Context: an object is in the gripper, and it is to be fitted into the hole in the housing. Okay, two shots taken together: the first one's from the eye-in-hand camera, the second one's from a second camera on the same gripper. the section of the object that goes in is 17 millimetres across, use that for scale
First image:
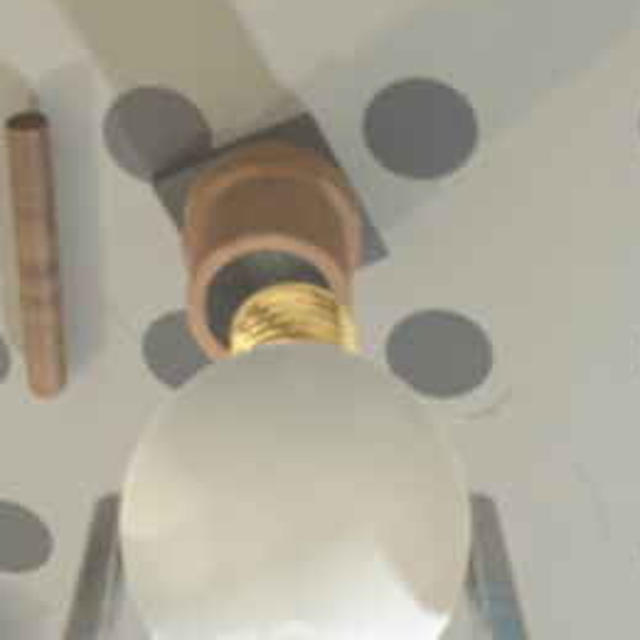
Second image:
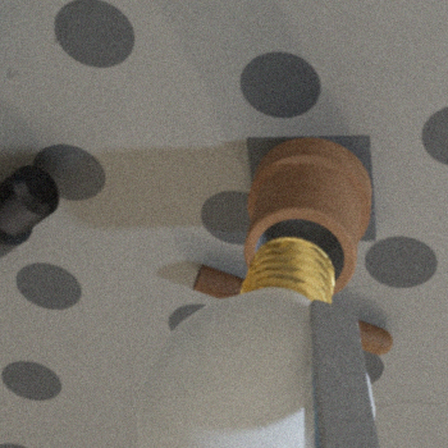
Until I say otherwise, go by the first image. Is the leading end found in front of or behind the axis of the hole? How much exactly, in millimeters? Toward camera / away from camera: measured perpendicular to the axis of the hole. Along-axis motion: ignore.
in front, 1.7 mm

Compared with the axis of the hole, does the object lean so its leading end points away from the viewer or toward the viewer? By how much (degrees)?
away, 2°

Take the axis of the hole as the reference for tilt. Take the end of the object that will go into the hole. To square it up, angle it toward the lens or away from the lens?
Toward the lens

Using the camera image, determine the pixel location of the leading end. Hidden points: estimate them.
(293, 336)

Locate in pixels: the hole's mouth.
(269, 307)

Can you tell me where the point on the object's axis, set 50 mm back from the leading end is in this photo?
(296, 592)

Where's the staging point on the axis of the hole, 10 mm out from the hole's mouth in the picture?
(268, 346)

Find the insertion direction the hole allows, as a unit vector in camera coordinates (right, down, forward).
[0.00, -0.33, 0.94]

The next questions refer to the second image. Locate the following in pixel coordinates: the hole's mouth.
(299, 257)

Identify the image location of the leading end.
(292, 271)

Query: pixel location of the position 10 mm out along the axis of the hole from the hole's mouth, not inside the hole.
(294, 287)

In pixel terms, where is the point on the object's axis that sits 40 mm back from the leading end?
(254, 420)

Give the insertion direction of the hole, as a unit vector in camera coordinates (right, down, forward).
[0.12, -0.41, 0.90]

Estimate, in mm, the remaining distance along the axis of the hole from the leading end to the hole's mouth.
10.1 mm

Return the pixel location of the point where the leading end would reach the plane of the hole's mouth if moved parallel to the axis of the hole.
(298, 241)

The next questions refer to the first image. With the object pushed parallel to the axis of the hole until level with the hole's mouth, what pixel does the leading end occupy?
(293, 297)

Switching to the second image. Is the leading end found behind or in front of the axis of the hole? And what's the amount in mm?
in front, 3.6 mm

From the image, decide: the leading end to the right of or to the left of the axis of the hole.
left

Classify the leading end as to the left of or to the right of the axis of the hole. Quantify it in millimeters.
left, 0.8 mm
